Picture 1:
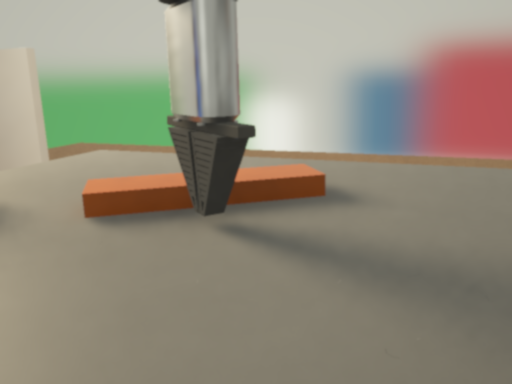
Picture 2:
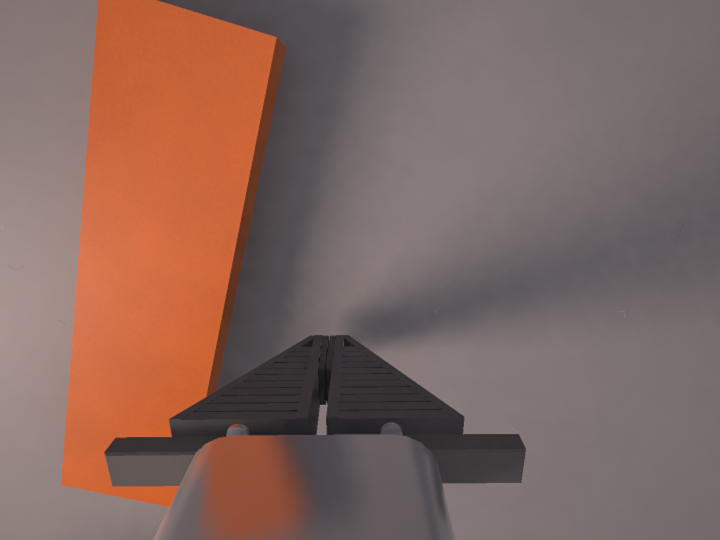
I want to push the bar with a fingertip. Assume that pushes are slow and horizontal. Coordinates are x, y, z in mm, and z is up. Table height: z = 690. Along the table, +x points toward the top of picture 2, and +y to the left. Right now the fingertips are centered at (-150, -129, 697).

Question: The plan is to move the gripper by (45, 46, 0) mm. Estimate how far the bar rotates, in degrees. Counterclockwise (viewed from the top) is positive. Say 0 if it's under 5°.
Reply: 21

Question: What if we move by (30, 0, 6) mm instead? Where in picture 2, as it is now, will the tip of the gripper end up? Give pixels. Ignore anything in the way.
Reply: (326, 275)

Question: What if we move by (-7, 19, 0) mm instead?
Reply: (276, 368)

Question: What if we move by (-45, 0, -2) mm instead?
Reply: (332, 452)
